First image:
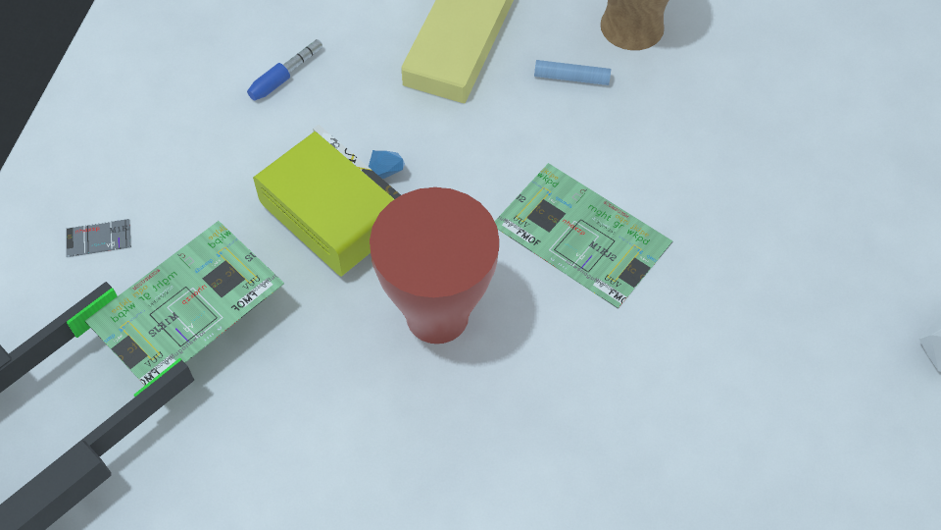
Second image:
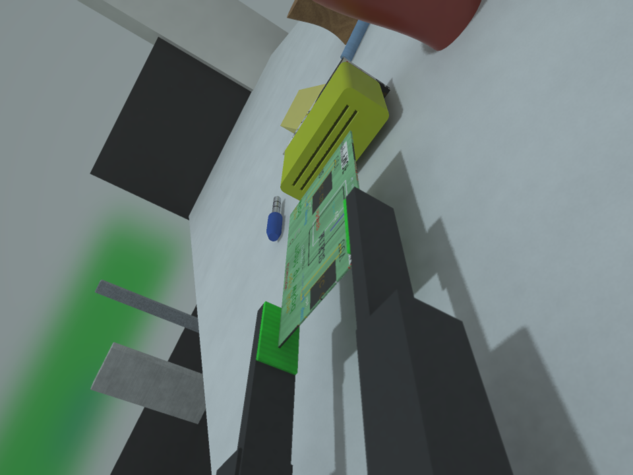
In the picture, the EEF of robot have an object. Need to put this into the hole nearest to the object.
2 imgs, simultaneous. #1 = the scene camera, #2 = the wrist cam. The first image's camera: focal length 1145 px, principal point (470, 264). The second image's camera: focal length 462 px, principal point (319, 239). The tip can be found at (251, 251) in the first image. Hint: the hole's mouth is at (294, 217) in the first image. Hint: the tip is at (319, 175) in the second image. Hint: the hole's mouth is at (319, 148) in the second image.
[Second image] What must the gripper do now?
It's lined up and straight, so slide it straight in.
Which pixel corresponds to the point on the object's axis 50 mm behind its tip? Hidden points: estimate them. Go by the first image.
(174, 310)
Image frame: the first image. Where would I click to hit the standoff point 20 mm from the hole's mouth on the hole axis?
(265, 240)
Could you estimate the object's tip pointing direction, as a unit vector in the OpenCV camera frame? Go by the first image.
[0.71, -0.61, 0.37]
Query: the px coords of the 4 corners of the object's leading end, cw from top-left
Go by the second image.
(348, 132), (350, 133), (292, 213), (291, 212)
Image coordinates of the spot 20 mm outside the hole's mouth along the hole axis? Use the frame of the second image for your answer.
(319, 165)
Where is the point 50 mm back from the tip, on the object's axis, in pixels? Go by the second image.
(318, 237)
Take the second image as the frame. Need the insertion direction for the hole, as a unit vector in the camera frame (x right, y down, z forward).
[0.00, -0.60, 0.80]
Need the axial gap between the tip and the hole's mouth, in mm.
30 mm
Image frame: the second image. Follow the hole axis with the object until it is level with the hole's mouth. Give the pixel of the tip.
(319, 148)
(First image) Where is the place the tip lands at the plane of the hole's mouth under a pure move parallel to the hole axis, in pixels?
(294, 217)
